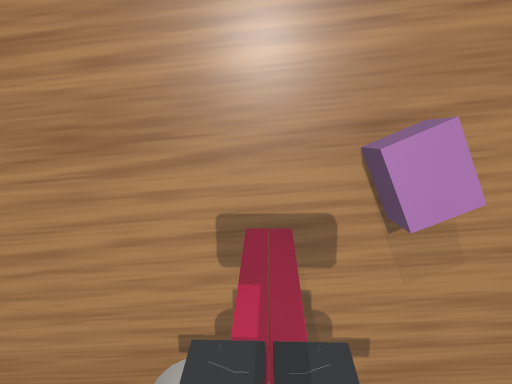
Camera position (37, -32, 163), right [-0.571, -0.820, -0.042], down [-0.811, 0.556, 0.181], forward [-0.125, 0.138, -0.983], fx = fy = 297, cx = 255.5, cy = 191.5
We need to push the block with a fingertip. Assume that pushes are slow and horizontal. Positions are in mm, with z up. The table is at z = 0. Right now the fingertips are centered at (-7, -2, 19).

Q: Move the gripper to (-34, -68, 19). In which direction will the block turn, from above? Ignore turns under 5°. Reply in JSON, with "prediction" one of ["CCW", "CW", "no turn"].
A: {"prediction": "CCW"}

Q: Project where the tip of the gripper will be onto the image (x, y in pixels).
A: (411, 216)

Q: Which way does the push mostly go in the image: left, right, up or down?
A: right
